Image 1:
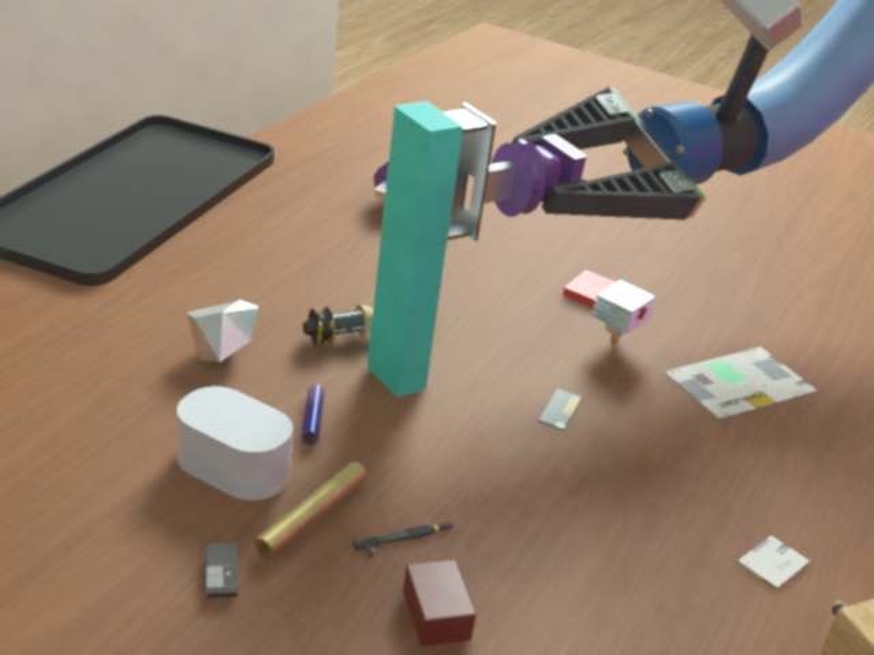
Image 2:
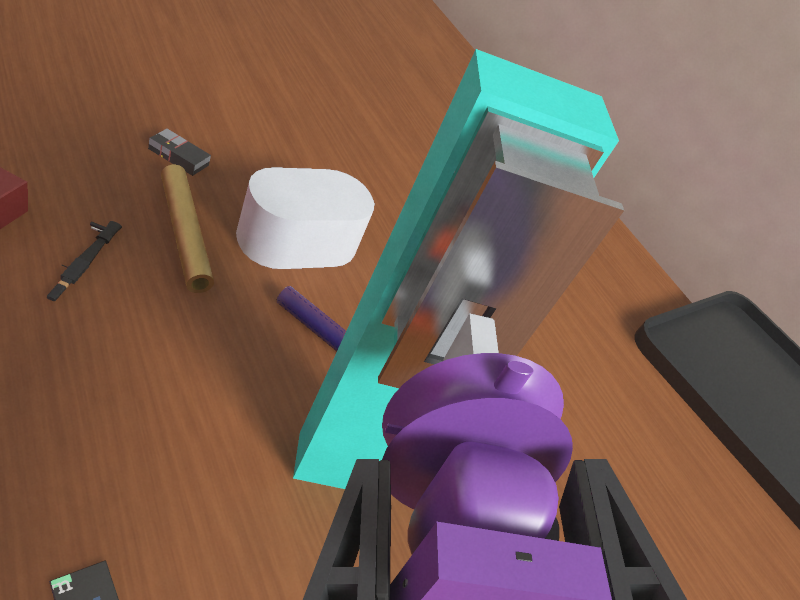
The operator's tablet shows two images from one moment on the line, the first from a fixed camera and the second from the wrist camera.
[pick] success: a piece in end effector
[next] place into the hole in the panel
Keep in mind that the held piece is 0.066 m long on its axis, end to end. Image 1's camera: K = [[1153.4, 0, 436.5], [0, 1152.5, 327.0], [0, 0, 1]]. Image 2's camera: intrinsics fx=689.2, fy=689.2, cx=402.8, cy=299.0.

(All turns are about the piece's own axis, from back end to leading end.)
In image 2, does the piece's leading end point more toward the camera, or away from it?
away
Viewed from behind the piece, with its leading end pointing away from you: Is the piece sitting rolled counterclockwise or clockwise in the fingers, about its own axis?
clockwise
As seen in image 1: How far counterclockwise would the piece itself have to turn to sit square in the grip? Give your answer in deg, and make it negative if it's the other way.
-18.0
